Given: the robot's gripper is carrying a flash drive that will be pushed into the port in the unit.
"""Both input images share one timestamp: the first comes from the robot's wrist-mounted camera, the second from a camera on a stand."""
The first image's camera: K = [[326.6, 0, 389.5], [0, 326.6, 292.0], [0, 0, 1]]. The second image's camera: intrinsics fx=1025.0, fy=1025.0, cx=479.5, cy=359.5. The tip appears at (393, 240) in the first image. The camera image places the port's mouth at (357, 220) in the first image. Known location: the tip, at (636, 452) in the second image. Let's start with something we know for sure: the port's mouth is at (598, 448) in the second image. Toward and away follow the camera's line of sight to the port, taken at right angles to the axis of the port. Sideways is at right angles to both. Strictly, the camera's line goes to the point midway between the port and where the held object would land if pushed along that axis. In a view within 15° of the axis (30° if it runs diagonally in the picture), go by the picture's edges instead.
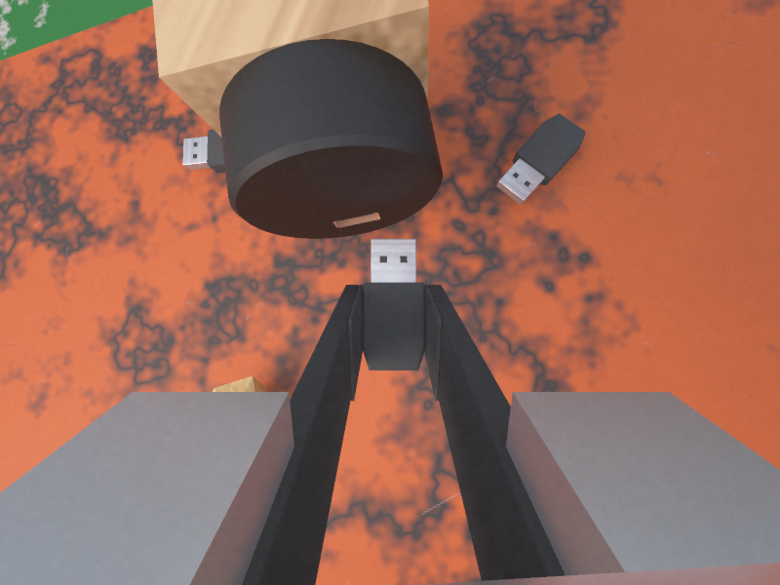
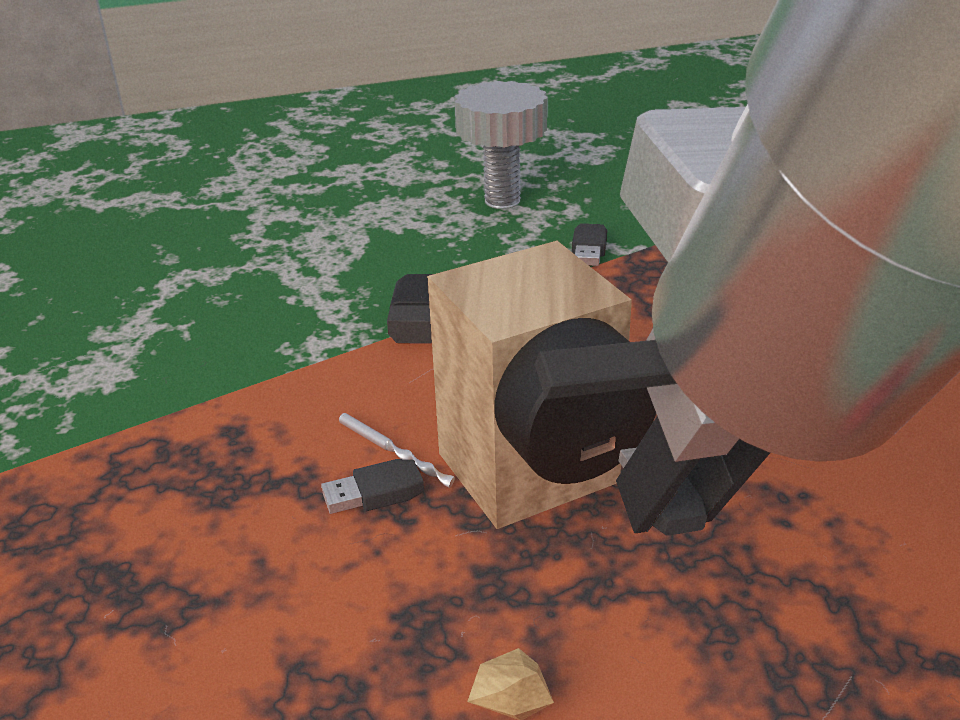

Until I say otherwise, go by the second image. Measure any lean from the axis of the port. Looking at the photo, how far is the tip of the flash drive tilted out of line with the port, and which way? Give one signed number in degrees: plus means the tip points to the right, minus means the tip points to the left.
8.3°
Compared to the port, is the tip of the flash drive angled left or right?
Right.
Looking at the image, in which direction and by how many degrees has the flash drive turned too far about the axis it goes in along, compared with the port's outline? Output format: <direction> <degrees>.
clockwise 6.2
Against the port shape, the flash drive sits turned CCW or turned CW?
CW
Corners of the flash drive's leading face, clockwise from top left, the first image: (370, 238), (416, 238), (414, 243), (371, 243)
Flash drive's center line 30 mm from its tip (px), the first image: (393, 352)
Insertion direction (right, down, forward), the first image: [-0.17, -0.97, 0.14]
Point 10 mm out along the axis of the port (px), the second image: (615, 466)
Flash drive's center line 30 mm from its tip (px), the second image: (679, 515)
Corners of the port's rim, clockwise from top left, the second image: (581, 448), (615, 435), (614, 448), (580, 461)
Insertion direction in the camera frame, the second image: [-0.46, -0.49, 0.74]
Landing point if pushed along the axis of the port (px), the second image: (622, 438)
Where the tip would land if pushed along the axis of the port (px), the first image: (388, 213)
